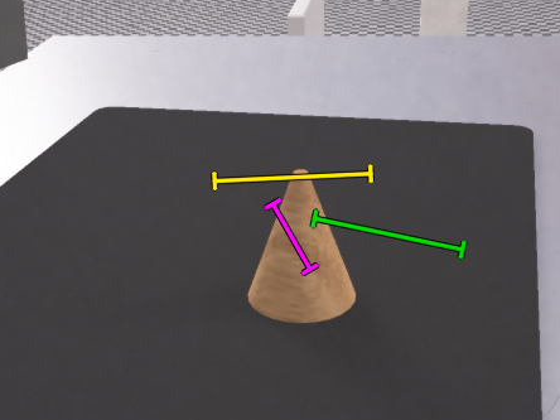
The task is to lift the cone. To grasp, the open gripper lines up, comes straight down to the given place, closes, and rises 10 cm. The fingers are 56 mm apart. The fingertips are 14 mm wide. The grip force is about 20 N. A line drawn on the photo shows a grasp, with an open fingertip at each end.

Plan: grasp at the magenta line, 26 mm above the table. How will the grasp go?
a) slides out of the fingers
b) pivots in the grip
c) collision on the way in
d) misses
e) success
e
